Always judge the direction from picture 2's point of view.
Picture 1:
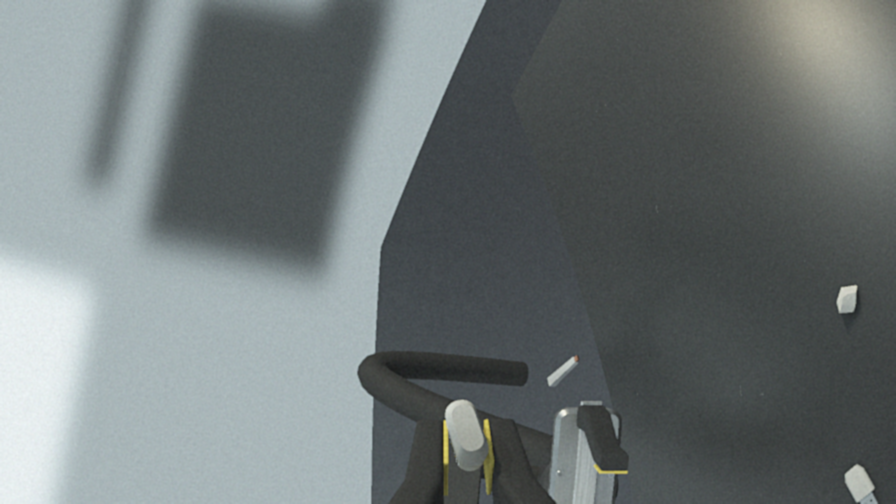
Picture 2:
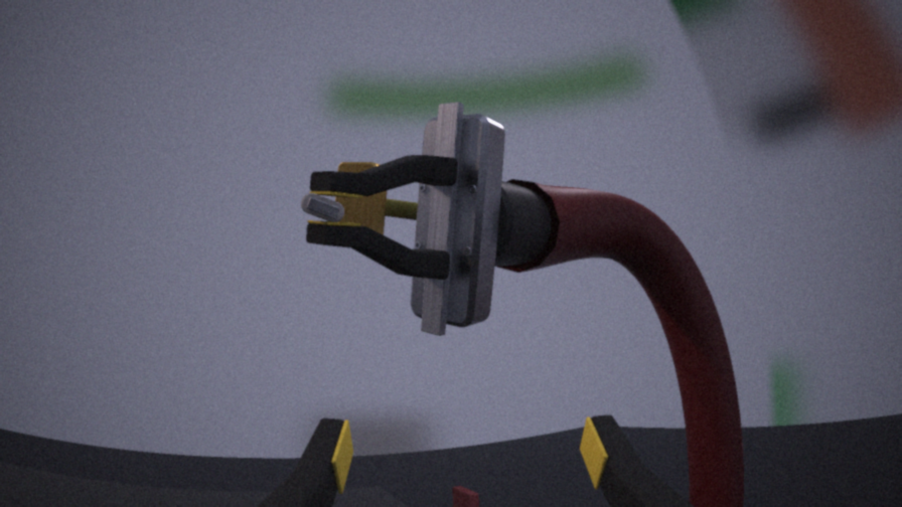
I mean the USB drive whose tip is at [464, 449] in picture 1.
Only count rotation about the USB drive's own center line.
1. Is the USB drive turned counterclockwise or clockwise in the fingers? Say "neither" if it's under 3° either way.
Clockwise
